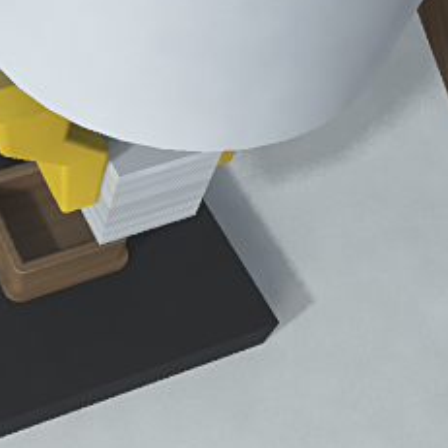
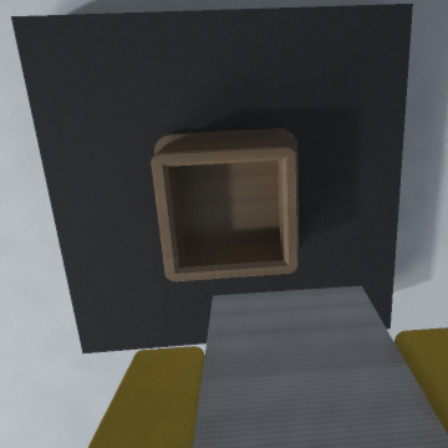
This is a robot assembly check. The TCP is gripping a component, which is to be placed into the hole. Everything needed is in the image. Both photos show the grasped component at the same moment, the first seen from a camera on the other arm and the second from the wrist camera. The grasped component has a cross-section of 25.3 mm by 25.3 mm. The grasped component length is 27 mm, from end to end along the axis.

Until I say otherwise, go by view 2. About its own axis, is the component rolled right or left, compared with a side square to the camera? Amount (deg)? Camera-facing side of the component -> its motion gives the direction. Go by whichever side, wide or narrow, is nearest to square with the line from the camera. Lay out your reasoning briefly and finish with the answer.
Across its leading end, its midline runs from (223, 353) to (352, 343)
Square to the camera, that would run from (224, 360) to (351, 336)
So it's rolled about 7° right
Answer: Right, 7°
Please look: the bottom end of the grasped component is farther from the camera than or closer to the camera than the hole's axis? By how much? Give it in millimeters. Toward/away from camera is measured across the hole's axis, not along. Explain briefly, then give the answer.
View 2: leading end at (288, 348), hole at (228, 217)
View 1: leading end at (124, 191), hole at (50, 207)
Let g be the gap along the axis, d the offset away from view 2's camera, and s the offset to the right in view 2
s ≈ 10.4 mm
In view 2 it looks 22.5 mm out along the axis: 0.43 g + 0.89 d - 0.14 s = 22.5
In view 1 it looks 7.2 mm out along the axis: 0.55 g - 0.7 d + 0.46 s = 7.2
Solving: g = 23.9 mm, d = 15.4 mm
Answer: Farther, 15.4 mm
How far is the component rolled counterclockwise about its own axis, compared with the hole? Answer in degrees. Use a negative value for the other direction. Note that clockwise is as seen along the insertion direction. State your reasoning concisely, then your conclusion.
Across its leading end, its midline runs from (223, 353) to (352, 343)
Matched to the hole, that would run from (223, 353) to (352, 343)
So it's rolled about 0°
Answer: 0
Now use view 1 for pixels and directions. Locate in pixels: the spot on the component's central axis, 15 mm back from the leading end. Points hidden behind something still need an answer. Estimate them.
(134, 154)
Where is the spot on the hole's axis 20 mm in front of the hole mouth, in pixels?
(58, 165)
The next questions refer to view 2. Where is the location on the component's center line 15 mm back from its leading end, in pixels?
(304, 439)
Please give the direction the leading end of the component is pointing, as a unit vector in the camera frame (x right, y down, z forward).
[-0.06, -0.22, 0.97]
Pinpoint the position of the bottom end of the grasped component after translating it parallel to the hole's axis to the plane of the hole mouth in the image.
(274, 270)
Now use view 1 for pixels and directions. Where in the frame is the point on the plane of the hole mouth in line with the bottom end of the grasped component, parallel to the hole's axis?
(108, 240)
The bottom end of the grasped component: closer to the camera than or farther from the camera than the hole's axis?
Closer
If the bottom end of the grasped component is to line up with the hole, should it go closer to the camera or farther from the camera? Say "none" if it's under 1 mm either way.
Farther
